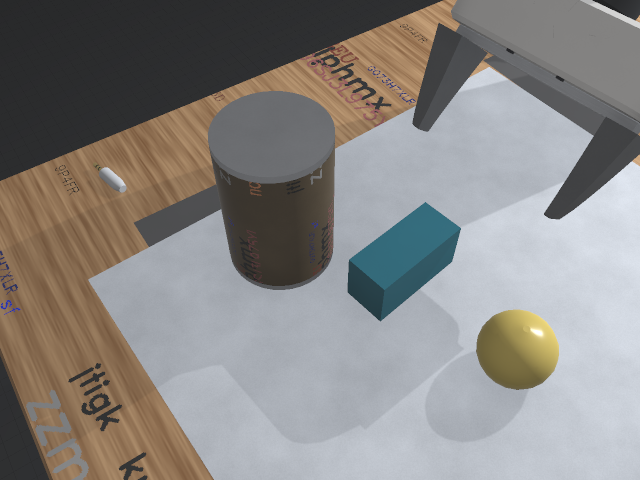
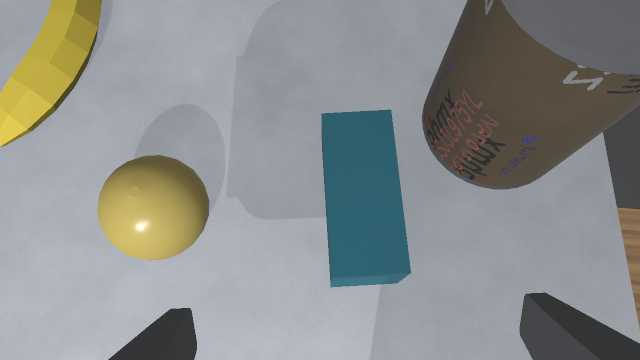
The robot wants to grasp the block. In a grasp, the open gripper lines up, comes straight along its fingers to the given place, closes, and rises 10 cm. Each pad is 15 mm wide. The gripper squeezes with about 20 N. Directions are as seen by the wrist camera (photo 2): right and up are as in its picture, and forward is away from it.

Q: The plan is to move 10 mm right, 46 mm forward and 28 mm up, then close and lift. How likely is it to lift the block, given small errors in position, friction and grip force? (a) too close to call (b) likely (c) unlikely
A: a

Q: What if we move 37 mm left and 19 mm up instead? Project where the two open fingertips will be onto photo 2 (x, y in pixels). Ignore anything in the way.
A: (71, 265) and (399, 251)
